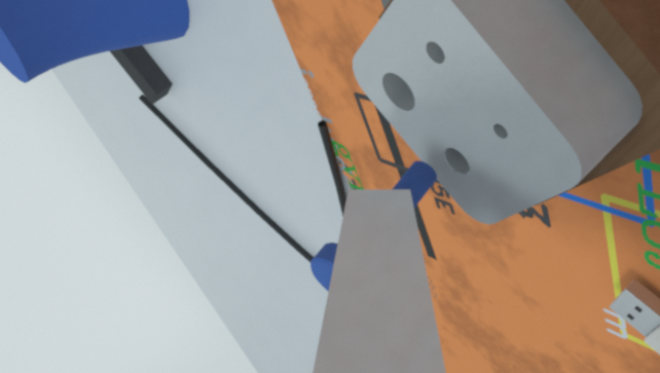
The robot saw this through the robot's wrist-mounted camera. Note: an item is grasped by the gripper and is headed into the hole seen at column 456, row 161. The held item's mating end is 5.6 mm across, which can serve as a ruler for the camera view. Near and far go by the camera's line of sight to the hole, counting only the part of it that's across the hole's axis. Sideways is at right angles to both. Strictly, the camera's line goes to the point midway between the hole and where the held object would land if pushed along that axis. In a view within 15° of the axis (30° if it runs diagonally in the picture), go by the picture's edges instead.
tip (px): (424, 171)
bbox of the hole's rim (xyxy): [444, 148, 468, 174]
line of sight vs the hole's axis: 59°
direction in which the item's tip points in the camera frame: [0.55, -0.69, 0.47]
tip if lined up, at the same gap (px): (444, 172)
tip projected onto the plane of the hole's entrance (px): (436, 161)
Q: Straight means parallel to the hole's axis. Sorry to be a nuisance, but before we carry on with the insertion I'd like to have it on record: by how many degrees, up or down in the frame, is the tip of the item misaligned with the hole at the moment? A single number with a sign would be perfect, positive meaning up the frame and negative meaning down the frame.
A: +9°
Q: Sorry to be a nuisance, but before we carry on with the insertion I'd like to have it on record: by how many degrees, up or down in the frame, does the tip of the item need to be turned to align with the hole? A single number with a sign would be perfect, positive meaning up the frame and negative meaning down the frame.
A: -9°
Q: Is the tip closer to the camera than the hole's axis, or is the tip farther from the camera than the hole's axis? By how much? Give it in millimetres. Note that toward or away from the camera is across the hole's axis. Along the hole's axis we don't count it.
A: farther, 5 mm
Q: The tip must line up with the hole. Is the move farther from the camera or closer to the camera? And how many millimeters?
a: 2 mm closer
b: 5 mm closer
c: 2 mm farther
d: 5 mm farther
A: b
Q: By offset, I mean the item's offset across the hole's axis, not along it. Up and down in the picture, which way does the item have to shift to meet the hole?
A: Down
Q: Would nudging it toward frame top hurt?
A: Yes
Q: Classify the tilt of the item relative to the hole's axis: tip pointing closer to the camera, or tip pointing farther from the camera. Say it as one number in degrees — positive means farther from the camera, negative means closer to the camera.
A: 4
